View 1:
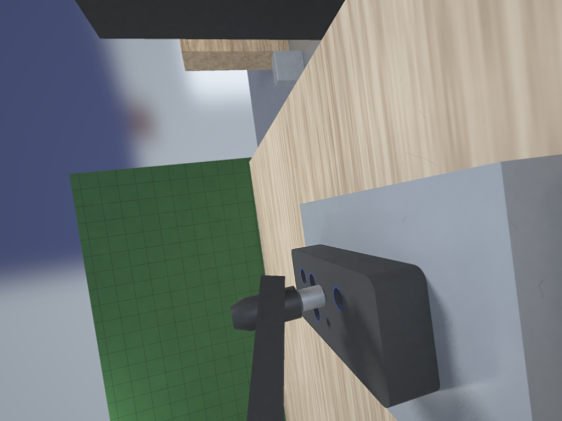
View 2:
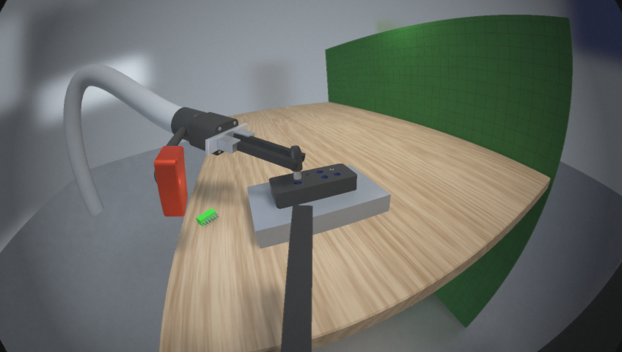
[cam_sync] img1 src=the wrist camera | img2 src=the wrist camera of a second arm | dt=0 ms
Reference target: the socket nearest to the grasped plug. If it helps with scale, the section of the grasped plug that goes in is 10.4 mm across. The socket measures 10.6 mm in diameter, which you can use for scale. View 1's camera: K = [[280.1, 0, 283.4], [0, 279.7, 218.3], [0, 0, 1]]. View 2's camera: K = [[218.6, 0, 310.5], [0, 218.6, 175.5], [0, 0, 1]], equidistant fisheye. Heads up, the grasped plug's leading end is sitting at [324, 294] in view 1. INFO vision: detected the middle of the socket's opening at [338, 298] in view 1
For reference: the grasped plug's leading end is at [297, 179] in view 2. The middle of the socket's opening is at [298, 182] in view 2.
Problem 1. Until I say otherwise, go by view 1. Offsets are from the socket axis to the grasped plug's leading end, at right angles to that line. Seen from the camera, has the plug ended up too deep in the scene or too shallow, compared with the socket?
Too shallow
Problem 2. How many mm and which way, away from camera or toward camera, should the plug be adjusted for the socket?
2.5 mm away from the camera.
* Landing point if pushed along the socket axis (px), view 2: [298, 184]
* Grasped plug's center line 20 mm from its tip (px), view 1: [284, 304]
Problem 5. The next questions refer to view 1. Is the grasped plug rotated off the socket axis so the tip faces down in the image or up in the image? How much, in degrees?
2° up
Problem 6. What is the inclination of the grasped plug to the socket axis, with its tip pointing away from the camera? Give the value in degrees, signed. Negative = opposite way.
-3
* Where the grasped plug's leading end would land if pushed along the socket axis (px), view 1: [338, 291]
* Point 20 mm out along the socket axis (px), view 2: [296, 169]
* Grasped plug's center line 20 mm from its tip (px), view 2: [296, 165]
